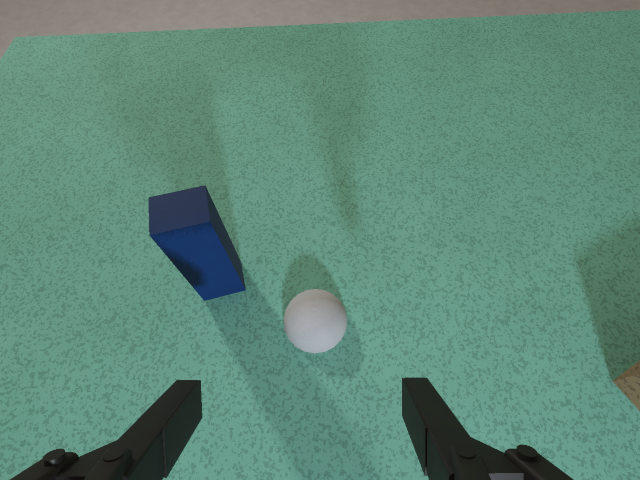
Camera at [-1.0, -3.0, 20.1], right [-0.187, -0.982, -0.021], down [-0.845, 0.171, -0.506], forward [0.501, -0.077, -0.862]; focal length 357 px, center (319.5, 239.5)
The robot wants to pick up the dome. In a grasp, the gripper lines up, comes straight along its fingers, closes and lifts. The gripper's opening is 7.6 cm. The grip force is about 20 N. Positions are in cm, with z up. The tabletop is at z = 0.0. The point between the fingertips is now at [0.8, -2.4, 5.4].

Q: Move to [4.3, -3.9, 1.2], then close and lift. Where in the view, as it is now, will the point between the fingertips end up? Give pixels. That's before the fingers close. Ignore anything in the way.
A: [323, 331]

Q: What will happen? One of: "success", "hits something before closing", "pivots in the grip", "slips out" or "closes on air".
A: slips out

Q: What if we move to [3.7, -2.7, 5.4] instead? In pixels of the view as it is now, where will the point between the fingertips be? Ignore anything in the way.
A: [298, 322]

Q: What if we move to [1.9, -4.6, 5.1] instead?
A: [351, 360]

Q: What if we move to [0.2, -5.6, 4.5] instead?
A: [385, 401]

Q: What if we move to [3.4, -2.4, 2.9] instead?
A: [296, 347]

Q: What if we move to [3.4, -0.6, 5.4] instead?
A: [250, 339]

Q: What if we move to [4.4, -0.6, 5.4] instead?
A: [248, 317]

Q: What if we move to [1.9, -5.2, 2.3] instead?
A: [361, 368]
